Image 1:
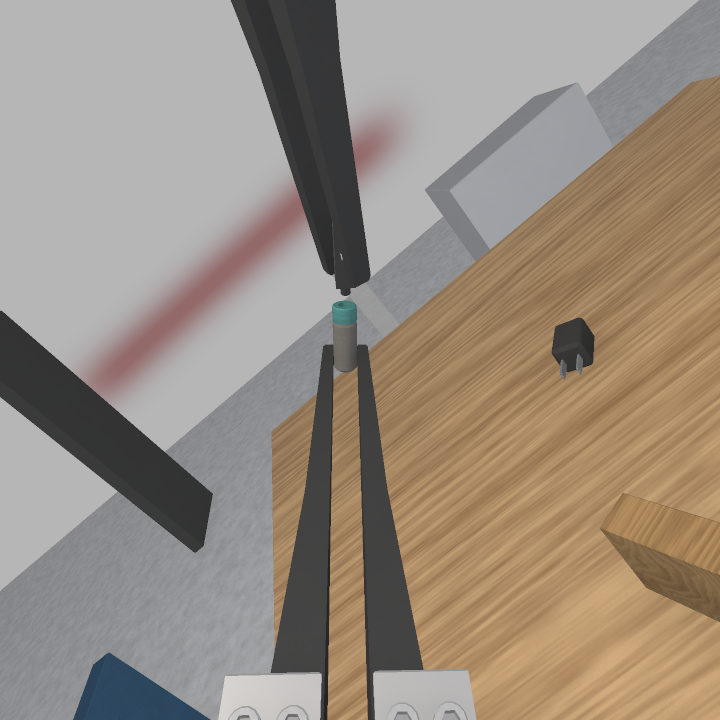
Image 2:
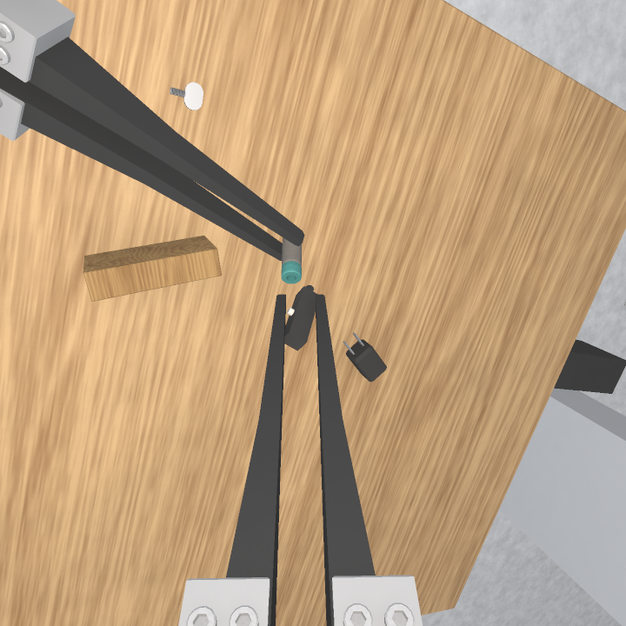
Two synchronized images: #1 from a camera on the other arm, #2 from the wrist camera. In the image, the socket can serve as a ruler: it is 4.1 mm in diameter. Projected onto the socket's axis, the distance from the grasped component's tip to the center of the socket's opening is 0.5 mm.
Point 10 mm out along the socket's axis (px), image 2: (290, 297)
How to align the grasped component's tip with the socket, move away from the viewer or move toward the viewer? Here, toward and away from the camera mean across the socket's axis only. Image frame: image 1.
Toward
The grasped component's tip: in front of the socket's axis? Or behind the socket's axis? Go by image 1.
Behind
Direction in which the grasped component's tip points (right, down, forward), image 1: [0.01, 0.74, 0.68]
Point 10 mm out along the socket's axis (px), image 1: (343, 275)
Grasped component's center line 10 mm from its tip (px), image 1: (344, 268)
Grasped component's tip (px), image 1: (345, 293)
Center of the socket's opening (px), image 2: (291, 278)
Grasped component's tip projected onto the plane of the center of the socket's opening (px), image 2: (309, 287)
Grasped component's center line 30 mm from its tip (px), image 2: (293, 340)
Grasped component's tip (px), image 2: (309, 288)
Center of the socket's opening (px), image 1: (344, 304)
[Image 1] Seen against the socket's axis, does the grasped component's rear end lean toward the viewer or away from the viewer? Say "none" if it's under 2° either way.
Toward
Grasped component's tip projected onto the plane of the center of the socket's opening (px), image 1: (345, 294)
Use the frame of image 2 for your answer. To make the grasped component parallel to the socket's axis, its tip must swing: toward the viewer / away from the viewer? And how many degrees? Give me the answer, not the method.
Toward, 9°
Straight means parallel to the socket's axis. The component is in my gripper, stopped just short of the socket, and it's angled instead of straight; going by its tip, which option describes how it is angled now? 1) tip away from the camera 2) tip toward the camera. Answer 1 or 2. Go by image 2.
1
